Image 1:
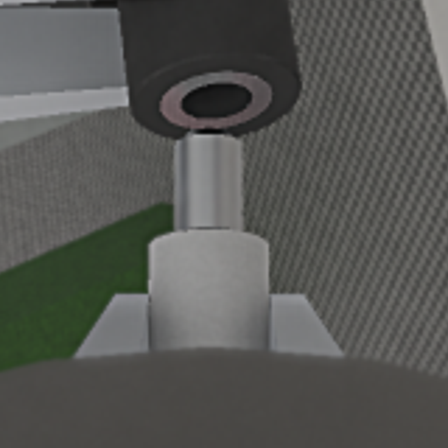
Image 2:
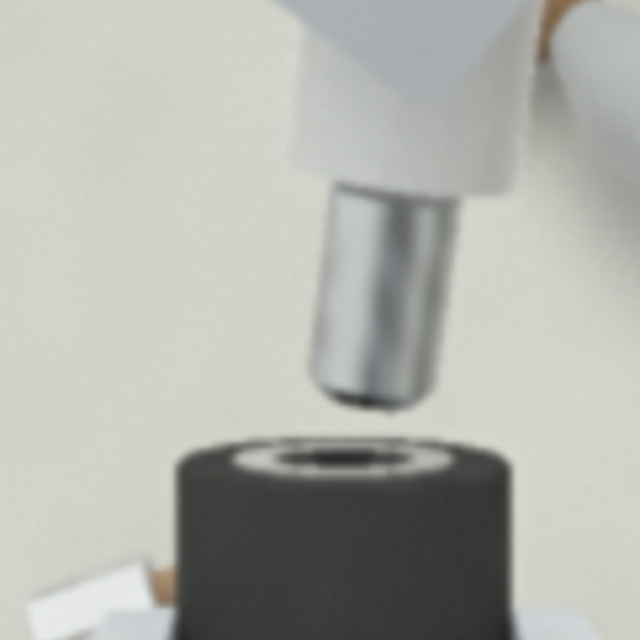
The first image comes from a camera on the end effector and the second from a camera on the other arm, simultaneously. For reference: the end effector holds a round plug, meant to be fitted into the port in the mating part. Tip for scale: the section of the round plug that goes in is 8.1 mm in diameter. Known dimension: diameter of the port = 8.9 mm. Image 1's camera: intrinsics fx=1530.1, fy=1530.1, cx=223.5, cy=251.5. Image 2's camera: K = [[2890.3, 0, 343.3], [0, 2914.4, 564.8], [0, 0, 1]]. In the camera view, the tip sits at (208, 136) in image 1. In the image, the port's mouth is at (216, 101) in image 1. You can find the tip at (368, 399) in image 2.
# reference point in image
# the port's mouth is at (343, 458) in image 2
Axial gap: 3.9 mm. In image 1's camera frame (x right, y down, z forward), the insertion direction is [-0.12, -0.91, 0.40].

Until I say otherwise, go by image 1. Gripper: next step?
Swing the round plug's back end 7 degrees to the right and 7 degrees toward the viewer, pivoting on its tip. Move the round plug 2 mm to the right and 1 mm toward the viewer. Then slide it straight in.
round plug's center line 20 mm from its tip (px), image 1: (209, 295)
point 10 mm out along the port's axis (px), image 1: (226, 174)
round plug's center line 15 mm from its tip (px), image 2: (401, 156)
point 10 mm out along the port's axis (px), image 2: (343, 296)
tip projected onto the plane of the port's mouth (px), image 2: (368, 462)
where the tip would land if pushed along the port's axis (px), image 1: (204, 108)
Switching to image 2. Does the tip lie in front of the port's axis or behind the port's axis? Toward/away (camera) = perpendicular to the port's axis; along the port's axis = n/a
in front
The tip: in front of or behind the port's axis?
in front
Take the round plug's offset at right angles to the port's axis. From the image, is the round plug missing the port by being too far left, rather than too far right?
No
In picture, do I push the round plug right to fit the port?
No
